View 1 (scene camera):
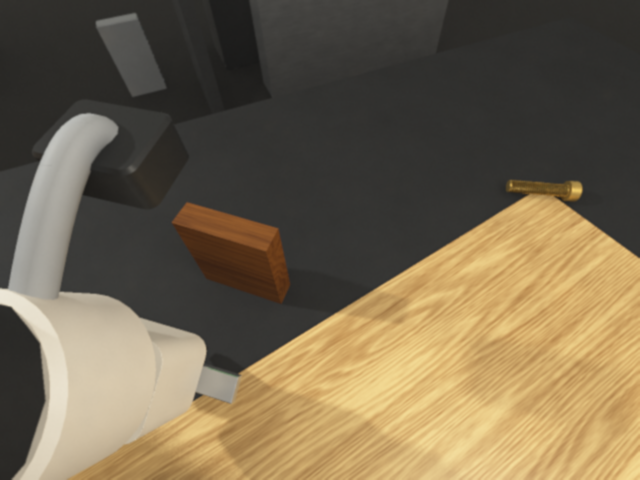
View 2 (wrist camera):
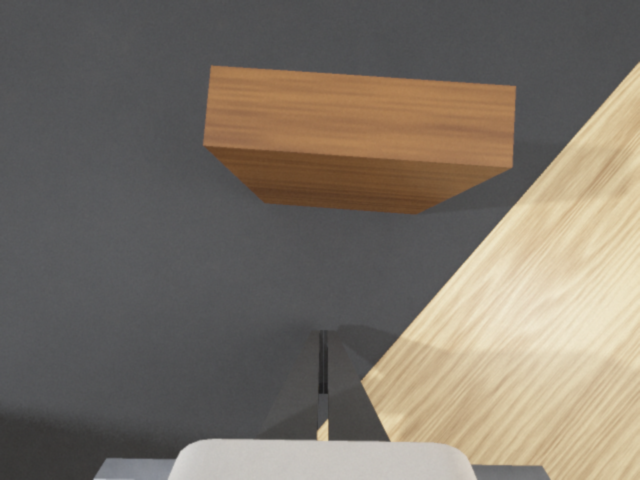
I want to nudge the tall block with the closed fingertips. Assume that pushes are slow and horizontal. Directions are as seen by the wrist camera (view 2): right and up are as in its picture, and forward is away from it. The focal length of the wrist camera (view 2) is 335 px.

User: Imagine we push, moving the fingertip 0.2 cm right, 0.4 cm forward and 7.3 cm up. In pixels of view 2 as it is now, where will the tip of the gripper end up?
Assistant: (328, 162)

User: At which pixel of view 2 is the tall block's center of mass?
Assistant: (347, 164)

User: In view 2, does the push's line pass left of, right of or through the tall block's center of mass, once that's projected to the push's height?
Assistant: Left of it

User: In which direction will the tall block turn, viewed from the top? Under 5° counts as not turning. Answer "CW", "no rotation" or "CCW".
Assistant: CW
